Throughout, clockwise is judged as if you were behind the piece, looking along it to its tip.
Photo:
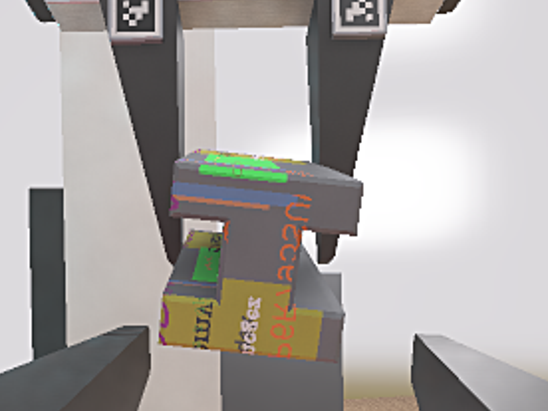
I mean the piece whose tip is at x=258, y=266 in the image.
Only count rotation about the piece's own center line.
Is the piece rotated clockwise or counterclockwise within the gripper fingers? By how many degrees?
Counterclockwise, 7°
